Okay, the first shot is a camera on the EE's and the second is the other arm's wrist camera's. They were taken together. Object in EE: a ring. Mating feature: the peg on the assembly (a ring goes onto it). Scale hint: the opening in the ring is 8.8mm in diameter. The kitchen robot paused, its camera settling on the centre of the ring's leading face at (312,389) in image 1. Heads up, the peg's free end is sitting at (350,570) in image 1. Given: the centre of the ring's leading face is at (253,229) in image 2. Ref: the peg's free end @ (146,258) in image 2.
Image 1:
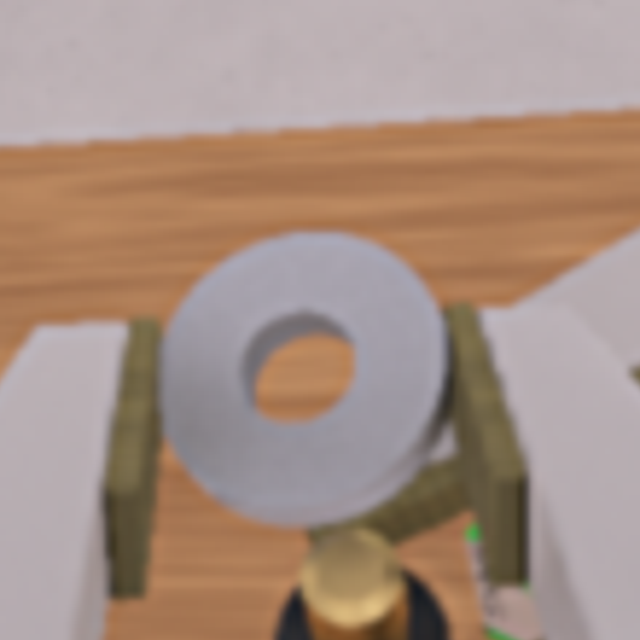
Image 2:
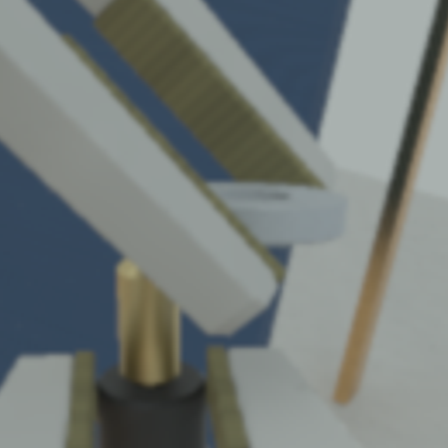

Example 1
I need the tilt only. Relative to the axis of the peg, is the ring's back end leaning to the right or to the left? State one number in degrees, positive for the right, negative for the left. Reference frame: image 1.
-11

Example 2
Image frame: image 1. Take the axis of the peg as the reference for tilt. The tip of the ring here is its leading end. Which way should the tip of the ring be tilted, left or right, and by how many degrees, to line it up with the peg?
Left, 11 degrees

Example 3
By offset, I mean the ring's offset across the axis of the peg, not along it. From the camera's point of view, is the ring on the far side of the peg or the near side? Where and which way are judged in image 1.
The far side
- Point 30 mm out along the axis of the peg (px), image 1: (322,408)
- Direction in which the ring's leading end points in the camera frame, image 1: [0.31, 0.38, 0.87]
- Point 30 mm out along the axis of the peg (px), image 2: (138,12)
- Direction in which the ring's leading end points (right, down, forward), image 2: [-0.02, 0.97, 0.25]
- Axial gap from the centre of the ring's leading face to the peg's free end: 4.2 mm
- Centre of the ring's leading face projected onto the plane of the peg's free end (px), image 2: (253,261)
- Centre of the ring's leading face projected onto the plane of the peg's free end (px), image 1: (315,411)

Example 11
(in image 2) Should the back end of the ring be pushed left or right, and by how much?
Left, 3°
